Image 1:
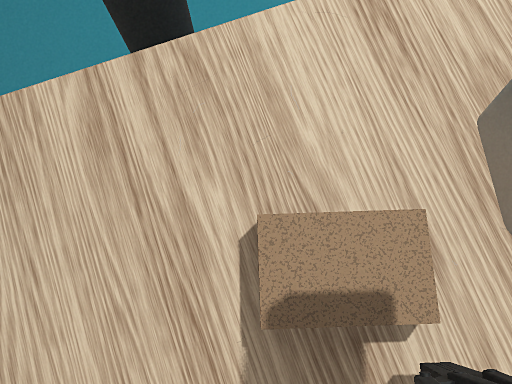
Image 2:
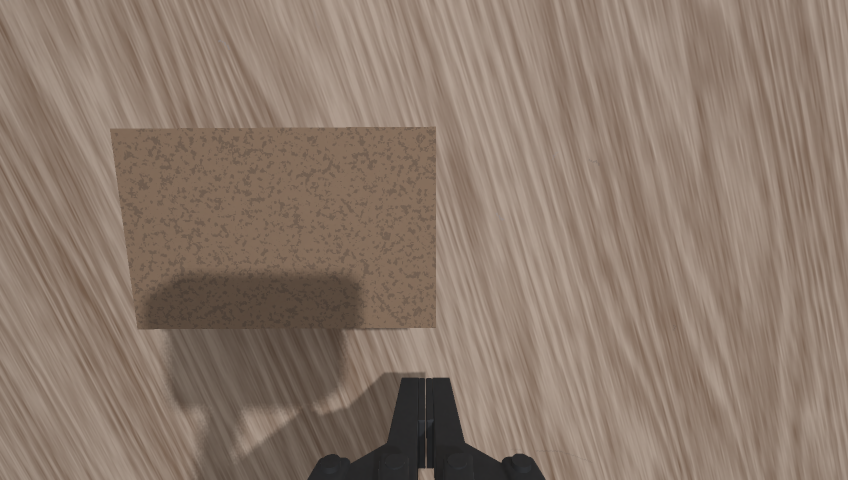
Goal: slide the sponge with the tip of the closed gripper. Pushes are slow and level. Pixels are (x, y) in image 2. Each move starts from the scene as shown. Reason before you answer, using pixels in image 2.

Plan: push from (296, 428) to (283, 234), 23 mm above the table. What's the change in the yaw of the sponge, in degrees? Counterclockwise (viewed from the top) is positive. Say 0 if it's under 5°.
Center of mass: (294, 226)
The line of the push goes through the center of mass.
That leaves almost no lever to turn it.
Answer: 0

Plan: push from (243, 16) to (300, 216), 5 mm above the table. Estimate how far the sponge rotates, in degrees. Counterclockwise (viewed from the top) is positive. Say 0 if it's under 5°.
Center of mass: (294, 226)
The line of the push goes through the center of mass.
That leaves almost no lever to turn it.
Answer: 0
